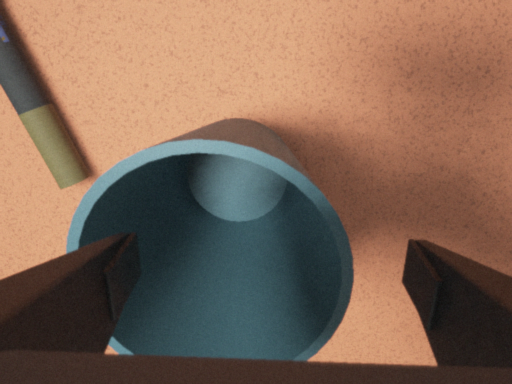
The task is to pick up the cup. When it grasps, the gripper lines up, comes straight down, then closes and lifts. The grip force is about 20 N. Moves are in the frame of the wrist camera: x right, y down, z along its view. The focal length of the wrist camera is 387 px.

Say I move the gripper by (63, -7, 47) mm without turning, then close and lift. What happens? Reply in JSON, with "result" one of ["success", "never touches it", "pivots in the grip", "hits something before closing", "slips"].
{"result": "hits something before closing"}

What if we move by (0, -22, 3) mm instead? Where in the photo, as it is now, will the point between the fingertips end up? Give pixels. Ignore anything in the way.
(269, 168)

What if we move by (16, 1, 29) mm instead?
(315, 246)

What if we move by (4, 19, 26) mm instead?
(278, 304)

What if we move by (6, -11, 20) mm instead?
(288, 208)

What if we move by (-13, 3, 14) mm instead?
(223, 257)

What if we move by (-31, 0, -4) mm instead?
(141, 259)

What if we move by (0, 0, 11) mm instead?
(268, 250)
